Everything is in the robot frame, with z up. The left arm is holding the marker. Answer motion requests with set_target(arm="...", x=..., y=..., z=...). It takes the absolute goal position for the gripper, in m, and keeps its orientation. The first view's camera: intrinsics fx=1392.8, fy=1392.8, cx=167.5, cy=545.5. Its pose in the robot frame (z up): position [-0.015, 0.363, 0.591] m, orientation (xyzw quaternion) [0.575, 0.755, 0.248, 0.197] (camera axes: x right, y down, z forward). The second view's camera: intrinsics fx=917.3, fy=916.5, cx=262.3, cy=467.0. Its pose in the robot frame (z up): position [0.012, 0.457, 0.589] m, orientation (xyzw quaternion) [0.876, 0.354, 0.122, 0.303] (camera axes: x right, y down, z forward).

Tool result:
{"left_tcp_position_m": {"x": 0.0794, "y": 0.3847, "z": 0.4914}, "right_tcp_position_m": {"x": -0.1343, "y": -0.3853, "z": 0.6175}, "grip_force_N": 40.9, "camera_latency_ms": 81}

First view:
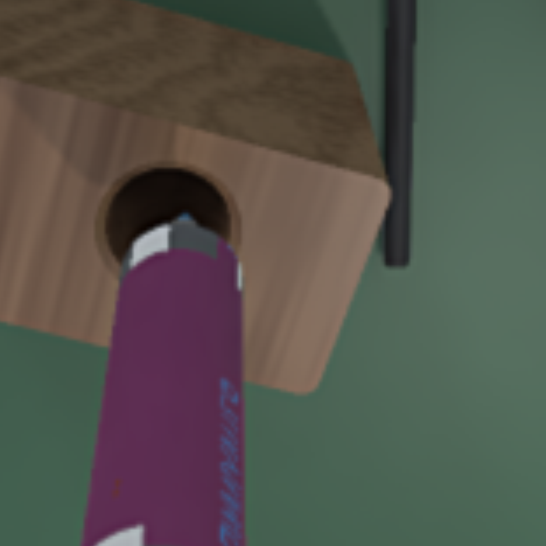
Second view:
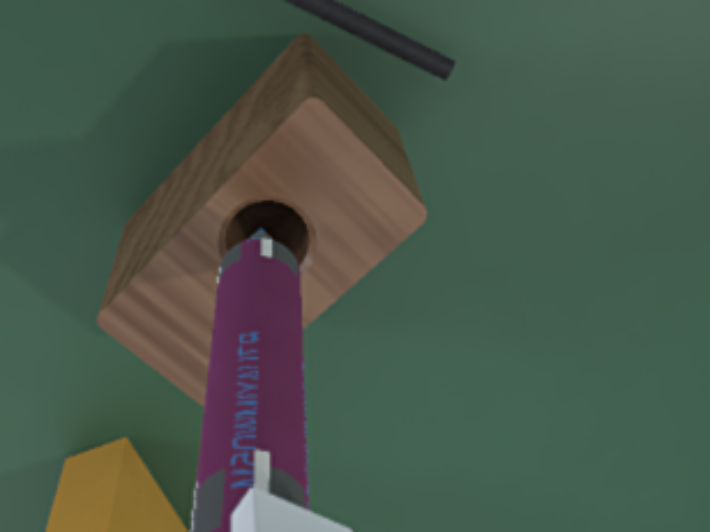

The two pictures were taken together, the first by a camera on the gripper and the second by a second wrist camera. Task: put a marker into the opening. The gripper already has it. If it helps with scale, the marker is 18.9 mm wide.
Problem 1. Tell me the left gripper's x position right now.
0.0794
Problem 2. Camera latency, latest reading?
81 ms
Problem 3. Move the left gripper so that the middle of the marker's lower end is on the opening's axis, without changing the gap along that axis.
set_target(arm="left", x=0.0834, y=0.3828, z=0.4914)
